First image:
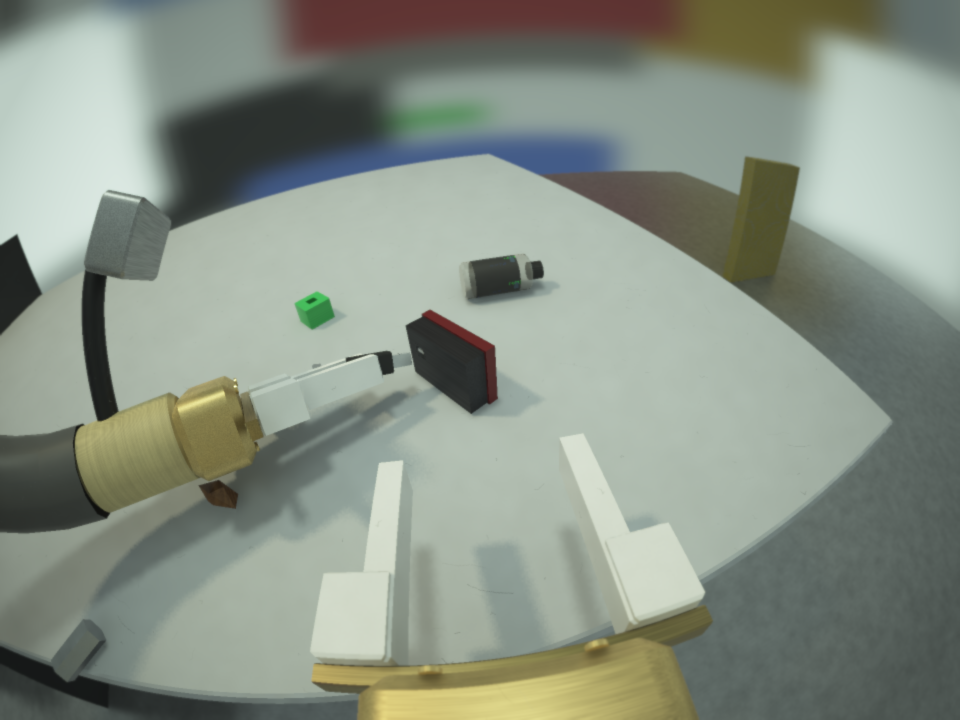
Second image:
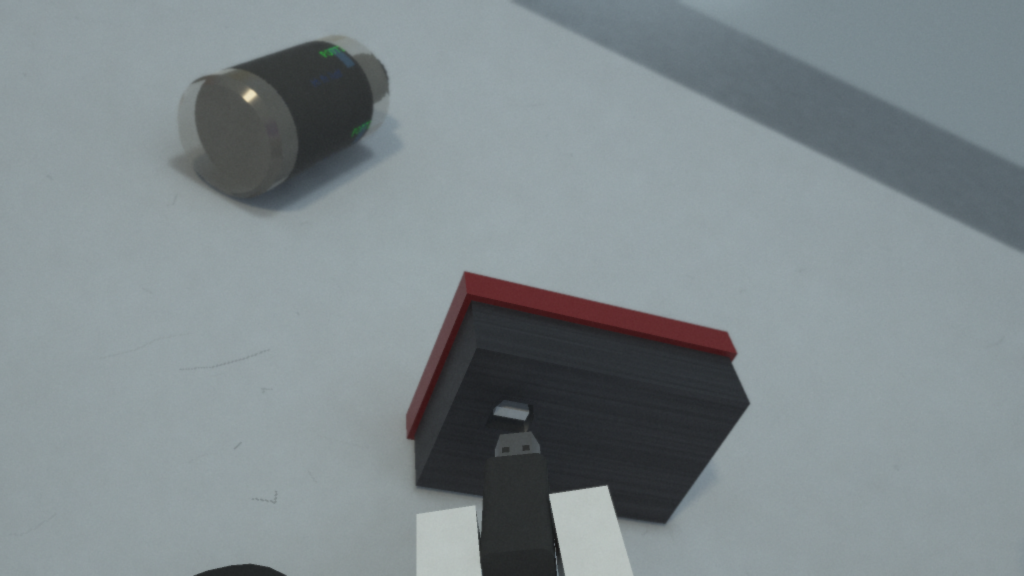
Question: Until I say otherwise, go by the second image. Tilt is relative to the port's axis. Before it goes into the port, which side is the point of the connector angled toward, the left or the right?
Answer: It's angled toward the right.
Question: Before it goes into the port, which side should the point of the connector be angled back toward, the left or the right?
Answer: It should be angled back toward the left.
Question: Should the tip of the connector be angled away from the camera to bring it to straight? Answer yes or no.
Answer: no
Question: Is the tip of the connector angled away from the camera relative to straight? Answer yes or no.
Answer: yes
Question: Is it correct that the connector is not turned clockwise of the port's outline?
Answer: Yes
